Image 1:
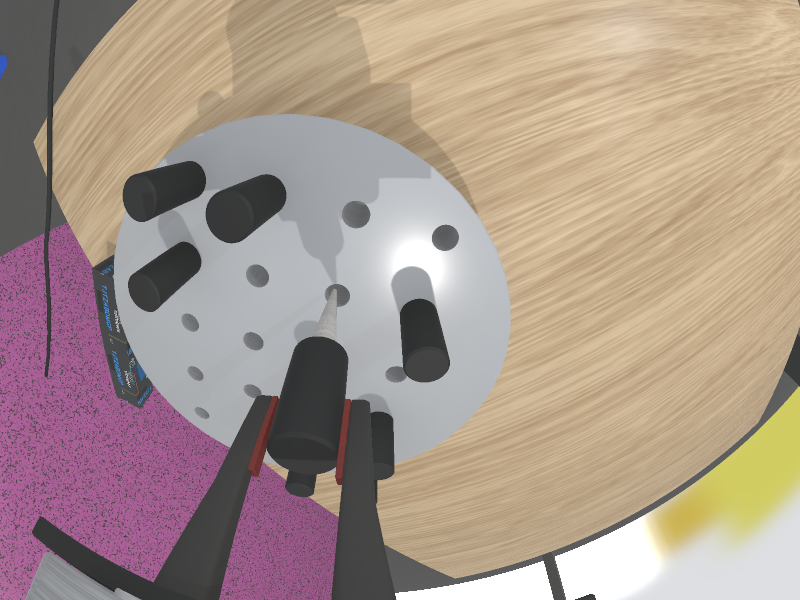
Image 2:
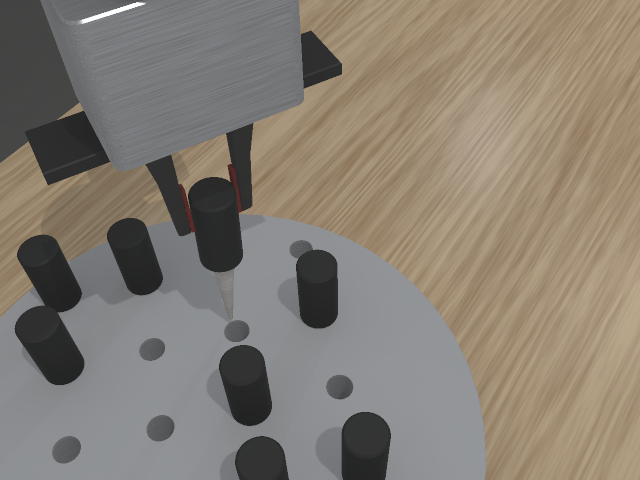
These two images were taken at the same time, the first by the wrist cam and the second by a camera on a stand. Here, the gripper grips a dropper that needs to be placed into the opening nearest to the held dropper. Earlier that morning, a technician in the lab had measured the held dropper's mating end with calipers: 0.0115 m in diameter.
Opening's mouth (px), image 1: [337, 295]
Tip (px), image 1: [334, 290]
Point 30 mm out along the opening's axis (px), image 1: [328, 327]
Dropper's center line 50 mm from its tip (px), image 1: [321, 354]
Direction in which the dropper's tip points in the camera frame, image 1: [-0.05, -0.44, 0.90]
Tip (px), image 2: [230, 317]
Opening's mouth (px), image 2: [236, 331]
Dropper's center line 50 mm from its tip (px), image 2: [221, 258]
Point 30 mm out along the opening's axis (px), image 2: [229, 298]
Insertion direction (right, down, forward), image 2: [0.02, 0.62, 0.78]
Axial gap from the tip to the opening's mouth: 5.3 mm
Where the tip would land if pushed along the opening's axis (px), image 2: [232, 323]
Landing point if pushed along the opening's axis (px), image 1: [336, 285]
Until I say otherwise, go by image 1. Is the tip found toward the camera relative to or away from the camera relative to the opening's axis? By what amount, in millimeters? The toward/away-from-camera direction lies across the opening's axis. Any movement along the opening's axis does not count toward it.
Toward, 5.1 mm
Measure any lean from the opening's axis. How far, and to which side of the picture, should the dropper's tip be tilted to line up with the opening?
2° to the right
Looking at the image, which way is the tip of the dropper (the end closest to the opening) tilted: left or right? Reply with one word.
left
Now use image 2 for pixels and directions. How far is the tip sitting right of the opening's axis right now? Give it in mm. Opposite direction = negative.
-1.5
